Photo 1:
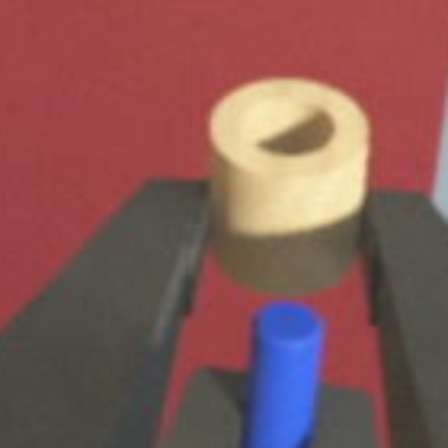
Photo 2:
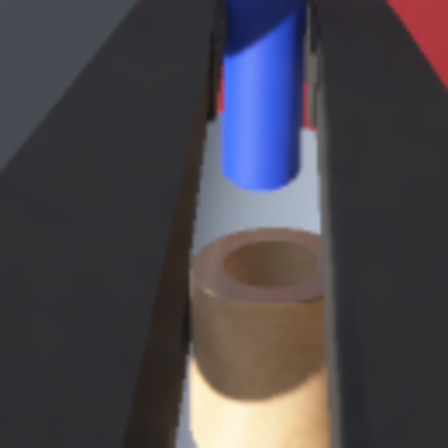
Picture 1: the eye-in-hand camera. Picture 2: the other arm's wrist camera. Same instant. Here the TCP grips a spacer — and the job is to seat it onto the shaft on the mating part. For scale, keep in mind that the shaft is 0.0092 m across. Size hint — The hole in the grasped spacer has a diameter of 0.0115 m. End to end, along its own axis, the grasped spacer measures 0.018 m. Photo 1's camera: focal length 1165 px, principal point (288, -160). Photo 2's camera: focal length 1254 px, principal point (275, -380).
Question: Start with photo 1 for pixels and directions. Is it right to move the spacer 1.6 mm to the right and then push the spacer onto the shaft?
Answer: Not yet. Tilt the spacer's back end 3° to the right and 9° further from the camera, pivoting on its leading end. Then make that move, and push it straight on.
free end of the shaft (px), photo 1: (287, 320)
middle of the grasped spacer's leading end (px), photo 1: (283, 242)
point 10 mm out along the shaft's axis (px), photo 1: (295, 253)
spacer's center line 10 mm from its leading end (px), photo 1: (286, 180)
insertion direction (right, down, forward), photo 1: [-0.10, 0.96, 0.25]
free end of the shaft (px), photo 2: (261, 171)
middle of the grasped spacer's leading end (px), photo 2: (272, 263)
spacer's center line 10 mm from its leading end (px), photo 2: (272, 349)
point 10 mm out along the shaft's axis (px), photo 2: (258, 251)
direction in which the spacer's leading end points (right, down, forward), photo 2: [-0.01, -1.00, 0.03]
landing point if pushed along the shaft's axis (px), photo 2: (275, 172)
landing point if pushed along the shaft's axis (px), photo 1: (275, 319)
